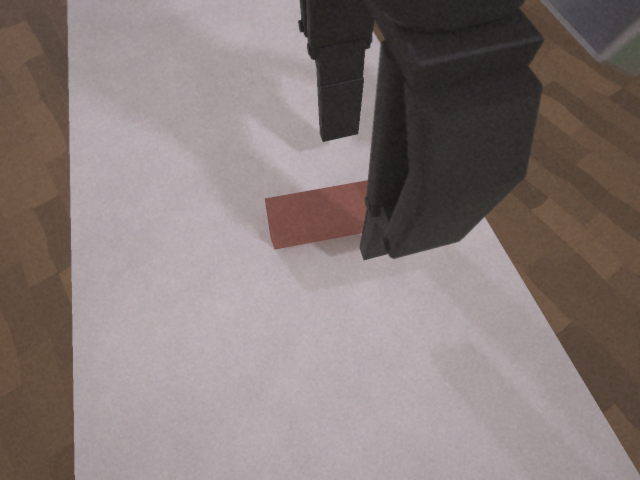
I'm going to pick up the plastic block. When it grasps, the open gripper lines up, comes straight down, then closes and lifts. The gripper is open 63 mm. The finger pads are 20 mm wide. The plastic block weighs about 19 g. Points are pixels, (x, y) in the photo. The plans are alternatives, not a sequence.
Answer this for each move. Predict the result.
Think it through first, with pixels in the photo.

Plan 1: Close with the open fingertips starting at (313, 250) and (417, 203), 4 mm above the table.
Way in: a finger hits the plastic block at (303, 228).
Answer: A finger hits the plastic block on the way in.

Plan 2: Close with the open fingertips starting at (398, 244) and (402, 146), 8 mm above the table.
Way in: clear.
The fingers overlap it by 6 mm from their tips.
They meet a corner or a slope.
That's too steep for friction to hold.
Answer: It slips out as the fingers close.

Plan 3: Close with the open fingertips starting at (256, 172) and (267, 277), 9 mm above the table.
Way in: clear.
The fingers overlap it by 5 mm from their tips.
Width at the pads: 23 mm
Once gripped, the pads press on it head-on.
Weight: about 19 g
Center of mass: (328, 213), 30 mm horizontally from the middle of where it's gripped
The pads can hold that.
Answer: It's held firmly, and lifts cleanly.

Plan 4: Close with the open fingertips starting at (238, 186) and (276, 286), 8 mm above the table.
Way in: clear.
The fingers overlap it by 7 mm from their tips.
They meet a corner or a slope.
That's too steep for friction to hold.
Answer: It slips out as the fingers close.

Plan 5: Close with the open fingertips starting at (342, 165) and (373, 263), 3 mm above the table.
Way in: clear.
The fingers overlap it by 11 mm from their tips.
Width at the pads: 23 mm
Once gripped, the pads press on it head-on.
Weight: about 19 g
Center of mass: (328, 213), 16 mm horizontally from the middle of where it's gripped
The pads can hold that.
Answer: It's held firmly, and lifts cleanly.

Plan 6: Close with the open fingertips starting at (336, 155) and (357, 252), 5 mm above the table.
Way in: clear.
The fingers overlap it by 9 mm from their tips.
Width at the pads: 23 mm
Once gripped, the pads press on it head-on.
Weight: about 19 g
Center of mass: (328, 213), 11 mm horizontally from the middle of where it's gripped
The pads can hold that.
Answer: It's held firmly, and lifts cleanly.
